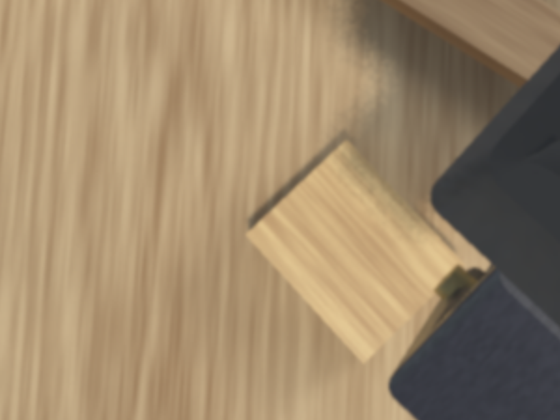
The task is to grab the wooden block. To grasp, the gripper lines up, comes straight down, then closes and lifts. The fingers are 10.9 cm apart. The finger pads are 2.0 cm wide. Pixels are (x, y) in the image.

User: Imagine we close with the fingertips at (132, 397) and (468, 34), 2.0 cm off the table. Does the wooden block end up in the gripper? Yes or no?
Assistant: No
